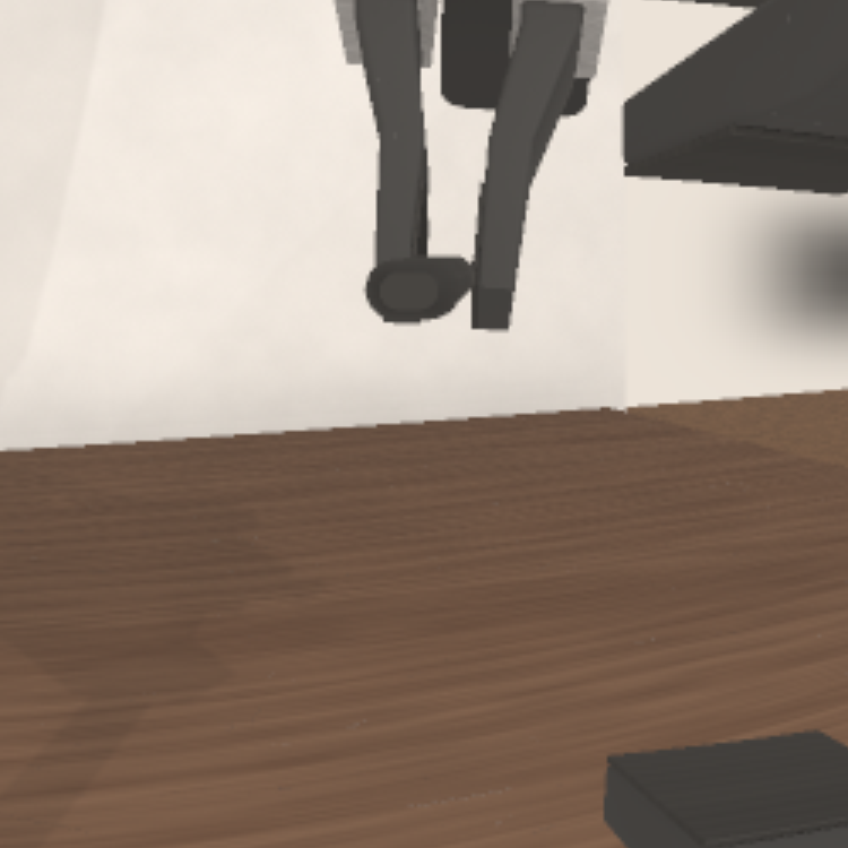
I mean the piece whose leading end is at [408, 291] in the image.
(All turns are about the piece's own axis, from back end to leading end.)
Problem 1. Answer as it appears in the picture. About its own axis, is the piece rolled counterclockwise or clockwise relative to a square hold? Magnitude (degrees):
counterclockwise, 5°
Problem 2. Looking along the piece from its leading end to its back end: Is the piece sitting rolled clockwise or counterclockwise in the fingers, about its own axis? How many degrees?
counterclockwise, 5°
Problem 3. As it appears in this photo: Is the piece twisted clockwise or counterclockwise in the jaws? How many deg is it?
counterclockwise, 5°
